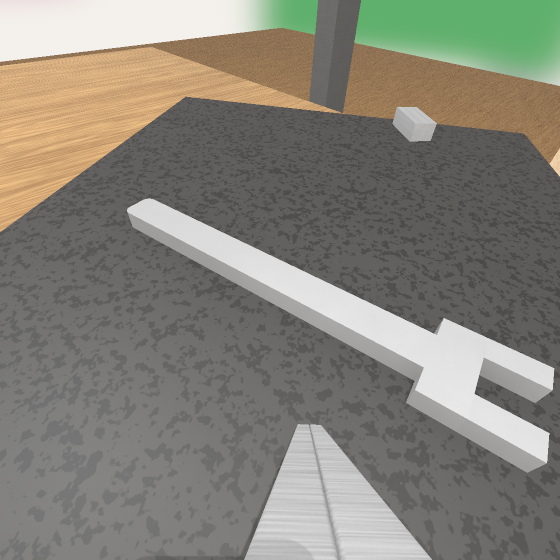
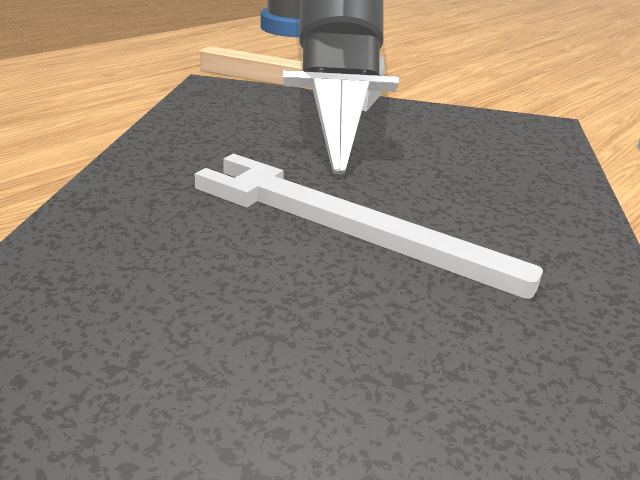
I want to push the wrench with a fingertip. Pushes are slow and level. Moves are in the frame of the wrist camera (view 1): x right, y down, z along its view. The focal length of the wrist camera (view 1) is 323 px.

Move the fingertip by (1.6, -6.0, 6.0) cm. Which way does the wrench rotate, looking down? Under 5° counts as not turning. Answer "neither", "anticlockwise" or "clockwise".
anticlockwise

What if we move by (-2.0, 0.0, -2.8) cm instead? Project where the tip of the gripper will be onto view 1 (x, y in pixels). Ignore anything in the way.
(249, 479)
